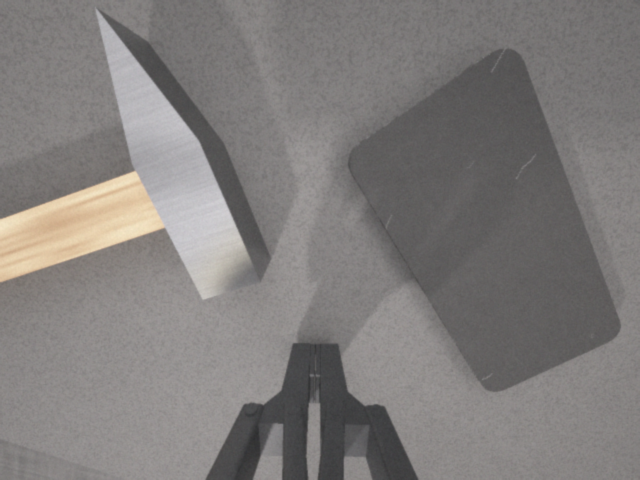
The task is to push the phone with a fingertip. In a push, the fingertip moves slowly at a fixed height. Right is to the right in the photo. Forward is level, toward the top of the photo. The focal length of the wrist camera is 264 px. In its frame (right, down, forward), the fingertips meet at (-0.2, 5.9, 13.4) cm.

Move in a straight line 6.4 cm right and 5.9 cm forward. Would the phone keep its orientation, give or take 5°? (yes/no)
no
